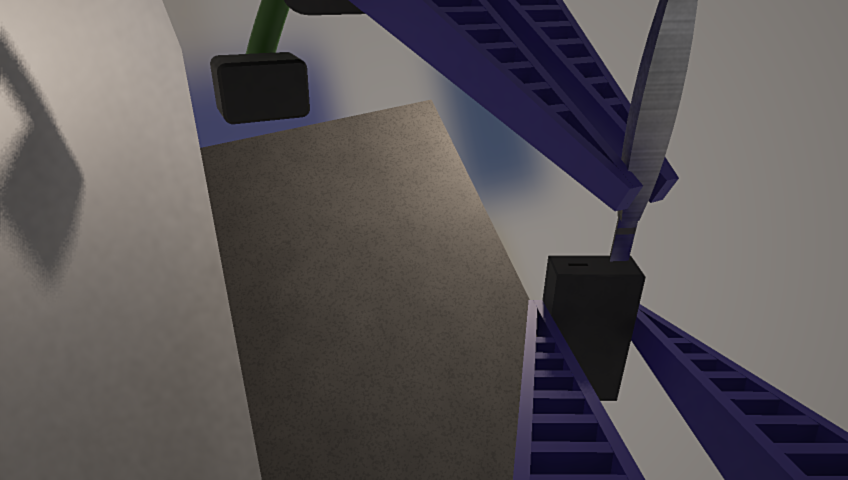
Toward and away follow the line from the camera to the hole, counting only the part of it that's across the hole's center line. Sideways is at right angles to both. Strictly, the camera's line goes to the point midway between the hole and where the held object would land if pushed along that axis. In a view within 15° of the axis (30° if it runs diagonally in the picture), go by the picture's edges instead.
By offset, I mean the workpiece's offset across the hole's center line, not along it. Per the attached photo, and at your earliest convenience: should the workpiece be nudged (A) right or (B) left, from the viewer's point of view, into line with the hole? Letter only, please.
B

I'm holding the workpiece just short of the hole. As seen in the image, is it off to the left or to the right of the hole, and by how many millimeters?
To the right, 11 mm

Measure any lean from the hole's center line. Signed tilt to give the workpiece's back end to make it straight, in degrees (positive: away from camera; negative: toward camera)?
+5.7°

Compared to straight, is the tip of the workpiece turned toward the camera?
No

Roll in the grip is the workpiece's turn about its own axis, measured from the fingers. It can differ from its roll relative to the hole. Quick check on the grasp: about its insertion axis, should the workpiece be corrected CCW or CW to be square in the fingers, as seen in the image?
CCW

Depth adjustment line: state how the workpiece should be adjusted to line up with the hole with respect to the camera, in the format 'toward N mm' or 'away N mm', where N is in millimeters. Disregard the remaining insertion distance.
away 9 mm
